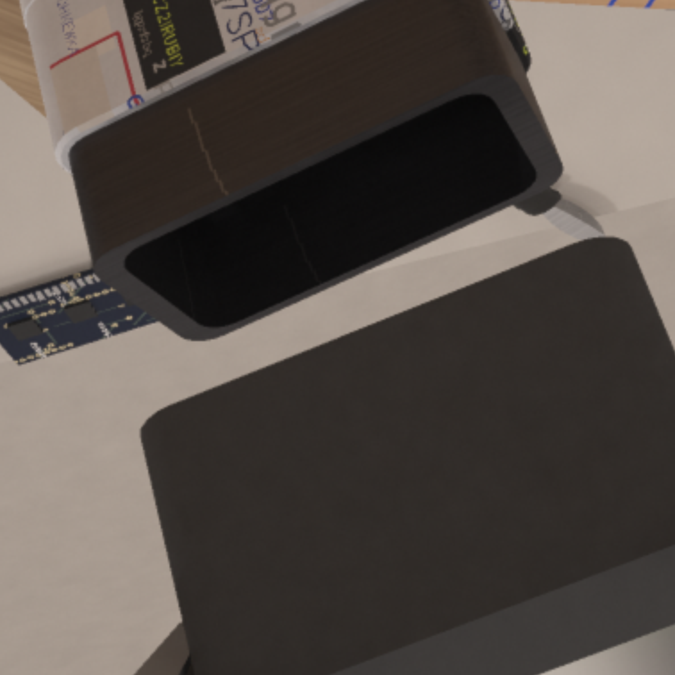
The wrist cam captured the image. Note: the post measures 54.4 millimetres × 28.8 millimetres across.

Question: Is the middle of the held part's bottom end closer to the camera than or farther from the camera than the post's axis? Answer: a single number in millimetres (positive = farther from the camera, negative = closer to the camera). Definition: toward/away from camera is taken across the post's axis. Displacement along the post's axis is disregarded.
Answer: -0.5

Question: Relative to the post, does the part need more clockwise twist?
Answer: No.

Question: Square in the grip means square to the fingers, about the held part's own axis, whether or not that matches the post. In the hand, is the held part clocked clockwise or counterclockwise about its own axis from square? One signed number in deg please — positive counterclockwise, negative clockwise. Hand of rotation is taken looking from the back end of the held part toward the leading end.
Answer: 0

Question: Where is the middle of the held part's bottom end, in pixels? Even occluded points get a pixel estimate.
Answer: [408, 376]

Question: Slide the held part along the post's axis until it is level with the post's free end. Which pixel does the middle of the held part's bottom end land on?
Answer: [355, 211]

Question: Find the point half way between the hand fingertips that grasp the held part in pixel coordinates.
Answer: [469, 537]

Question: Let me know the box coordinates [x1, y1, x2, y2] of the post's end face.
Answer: [79, 63, 570, 348]

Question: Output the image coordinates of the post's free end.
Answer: [336, 219]

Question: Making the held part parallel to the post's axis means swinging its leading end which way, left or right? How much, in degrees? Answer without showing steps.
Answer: 0 degrees

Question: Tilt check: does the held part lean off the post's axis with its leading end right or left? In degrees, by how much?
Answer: 0 degrees

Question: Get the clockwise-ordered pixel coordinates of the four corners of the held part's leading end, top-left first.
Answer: [121, 423], [623, 221], [659, 335], [232, 502]
